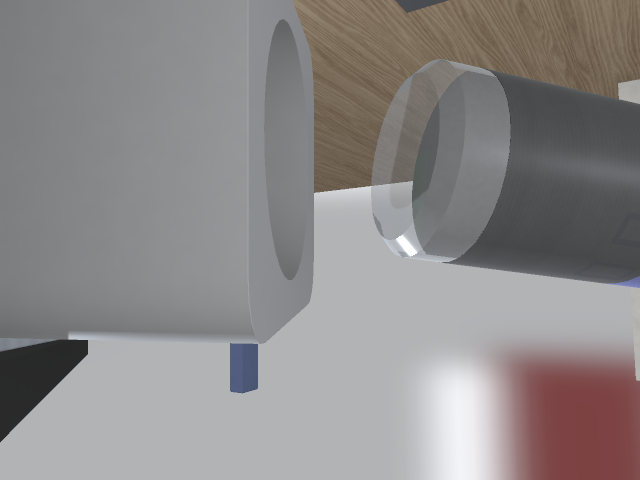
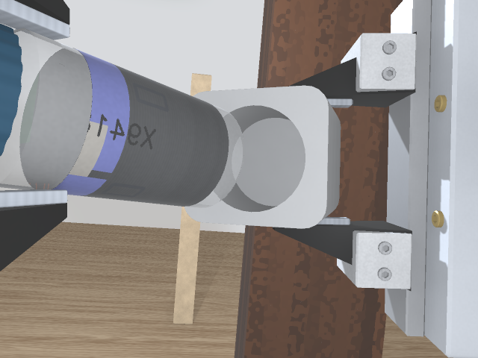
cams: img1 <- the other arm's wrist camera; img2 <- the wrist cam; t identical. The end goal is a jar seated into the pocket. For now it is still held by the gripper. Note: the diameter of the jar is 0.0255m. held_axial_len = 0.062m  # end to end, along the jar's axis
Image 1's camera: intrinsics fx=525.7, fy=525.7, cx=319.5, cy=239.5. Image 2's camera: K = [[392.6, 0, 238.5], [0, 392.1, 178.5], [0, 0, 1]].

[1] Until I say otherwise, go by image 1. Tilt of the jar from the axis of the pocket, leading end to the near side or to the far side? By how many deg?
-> near side, 19.0°
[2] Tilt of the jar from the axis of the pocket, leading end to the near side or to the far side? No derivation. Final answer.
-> near side
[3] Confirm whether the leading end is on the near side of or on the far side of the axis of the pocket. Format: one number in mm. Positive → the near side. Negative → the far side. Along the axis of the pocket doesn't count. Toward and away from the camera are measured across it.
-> -7.2
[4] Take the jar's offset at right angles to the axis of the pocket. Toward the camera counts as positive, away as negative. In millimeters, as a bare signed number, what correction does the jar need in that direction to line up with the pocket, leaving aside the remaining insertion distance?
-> 7.2
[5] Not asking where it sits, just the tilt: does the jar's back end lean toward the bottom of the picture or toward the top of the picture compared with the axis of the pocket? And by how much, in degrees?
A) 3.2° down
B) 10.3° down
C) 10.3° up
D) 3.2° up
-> B
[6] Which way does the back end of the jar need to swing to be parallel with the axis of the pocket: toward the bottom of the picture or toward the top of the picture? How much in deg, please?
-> up, 10.3°
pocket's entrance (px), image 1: (291, 154)
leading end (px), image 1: (400, 157)
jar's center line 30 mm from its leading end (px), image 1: (594, 192)
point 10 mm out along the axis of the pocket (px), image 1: (376, 153)
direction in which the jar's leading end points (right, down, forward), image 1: [-0.96, -0.13, -0.24]
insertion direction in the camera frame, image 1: [-0.99, 0.00, 0.11]
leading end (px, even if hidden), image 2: (209, 158)
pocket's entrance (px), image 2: (252, 158)
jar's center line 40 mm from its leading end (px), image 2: (52, 119)
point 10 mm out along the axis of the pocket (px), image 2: (240, 156)
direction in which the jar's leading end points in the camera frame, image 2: [0.63, 0.13, 0.77]
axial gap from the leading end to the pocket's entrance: 13.1 mm
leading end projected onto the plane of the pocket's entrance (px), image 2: (227, 160)
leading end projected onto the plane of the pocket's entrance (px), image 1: (300, 159)
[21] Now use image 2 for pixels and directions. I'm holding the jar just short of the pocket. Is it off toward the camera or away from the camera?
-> It's off away from the camera.
